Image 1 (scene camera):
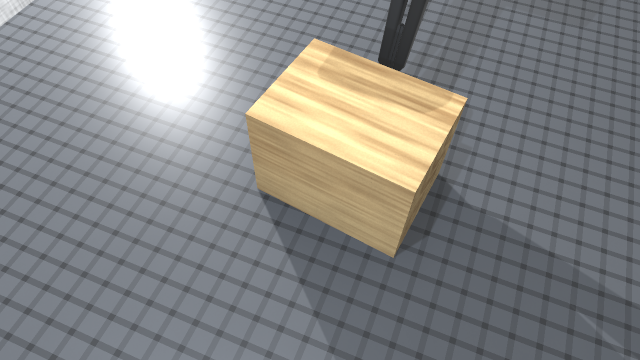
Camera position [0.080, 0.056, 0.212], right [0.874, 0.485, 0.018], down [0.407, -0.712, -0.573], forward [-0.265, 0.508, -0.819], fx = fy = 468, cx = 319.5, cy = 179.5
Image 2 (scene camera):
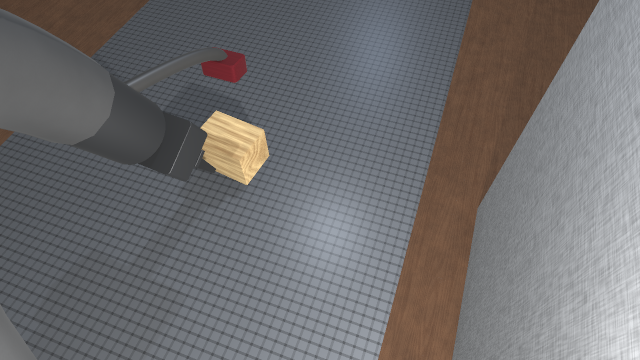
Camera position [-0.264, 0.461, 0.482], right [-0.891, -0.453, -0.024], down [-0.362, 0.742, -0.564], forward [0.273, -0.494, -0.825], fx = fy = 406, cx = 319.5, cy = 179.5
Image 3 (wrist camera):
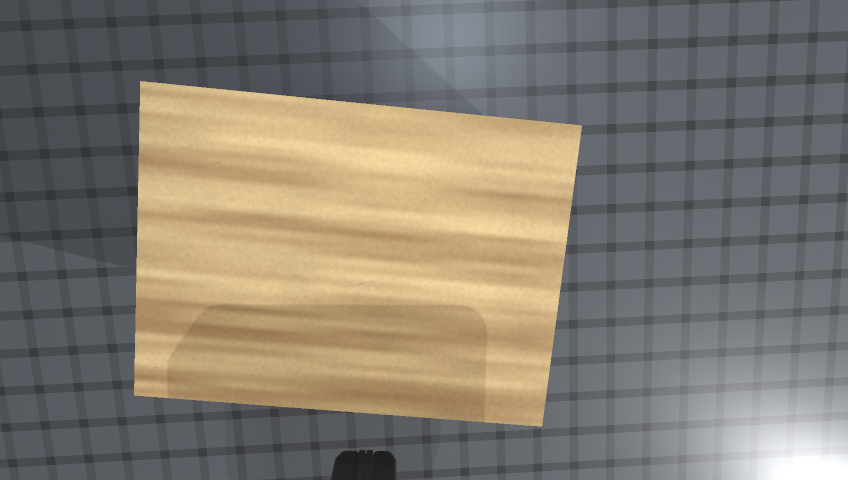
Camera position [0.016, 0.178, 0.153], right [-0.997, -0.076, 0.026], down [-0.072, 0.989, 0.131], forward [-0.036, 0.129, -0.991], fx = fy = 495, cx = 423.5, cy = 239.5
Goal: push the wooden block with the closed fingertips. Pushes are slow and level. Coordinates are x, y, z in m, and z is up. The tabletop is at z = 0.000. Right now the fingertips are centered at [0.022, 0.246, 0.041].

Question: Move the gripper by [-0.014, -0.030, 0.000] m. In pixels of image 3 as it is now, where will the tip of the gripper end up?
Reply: [433, 341]

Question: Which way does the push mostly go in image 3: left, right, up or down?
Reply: up

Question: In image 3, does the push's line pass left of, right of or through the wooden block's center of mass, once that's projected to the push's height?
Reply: Right of it

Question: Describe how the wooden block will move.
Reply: It slides, and turns counterclockwise by about 15° (seen from above).
